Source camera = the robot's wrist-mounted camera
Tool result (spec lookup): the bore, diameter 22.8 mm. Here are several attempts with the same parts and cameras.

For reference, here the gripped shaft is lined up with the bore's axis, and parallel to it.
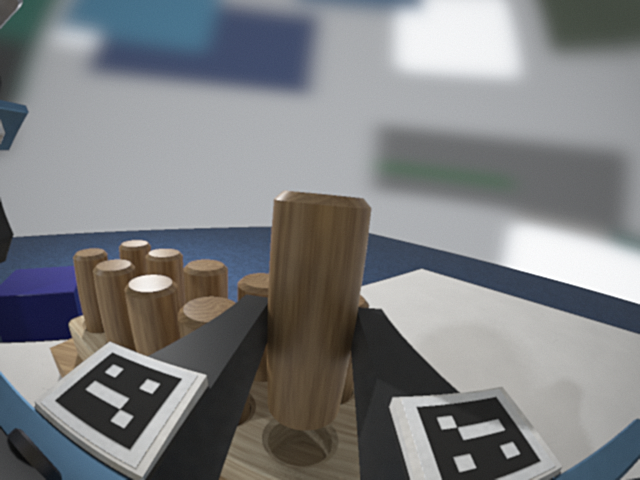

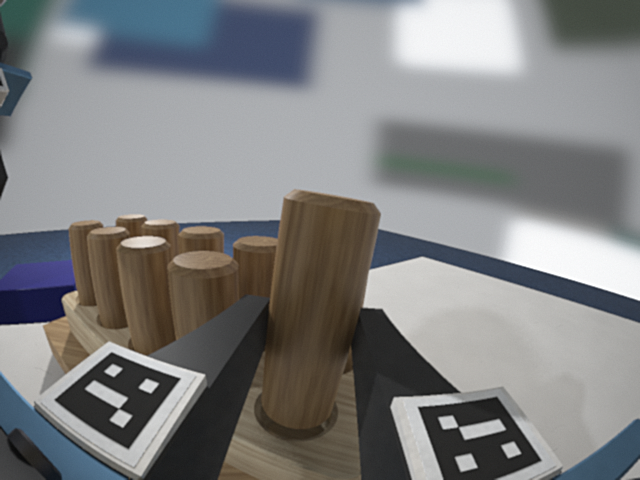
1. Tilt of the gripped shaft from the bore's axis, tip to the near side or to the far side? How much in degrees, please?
0°
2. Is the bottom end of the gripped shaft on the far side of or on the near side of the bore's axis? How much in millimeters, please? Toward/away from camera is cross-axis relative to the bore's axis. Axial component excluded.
0 mm
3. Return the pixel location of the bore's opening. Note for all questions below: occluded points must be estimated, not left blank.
[296, 408]
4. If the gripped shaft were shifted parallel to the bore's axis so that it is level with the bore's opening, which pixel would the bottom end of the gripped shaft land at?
[296, 409]
